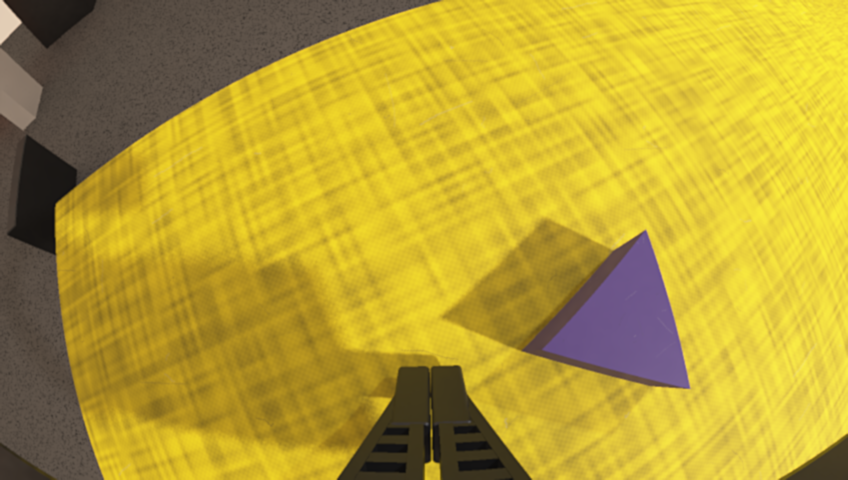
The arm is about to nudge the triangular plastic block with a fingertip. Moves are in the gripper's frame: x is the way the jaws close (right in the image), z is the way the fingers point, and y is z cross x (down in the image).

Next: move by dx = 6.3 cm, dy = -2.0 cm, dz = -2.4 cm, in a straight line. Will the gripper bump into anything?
Yes.

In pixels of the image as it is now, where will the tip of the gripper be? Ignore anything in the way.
(638, 342)
